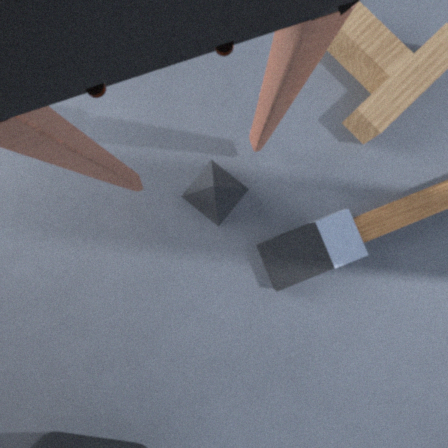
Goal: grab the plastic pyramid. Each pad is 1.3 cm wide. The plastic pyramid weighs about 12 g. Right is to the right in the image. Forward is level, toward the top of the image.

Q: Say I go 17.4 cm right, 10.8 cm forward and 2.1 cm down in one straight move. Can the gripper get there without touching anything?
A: No.
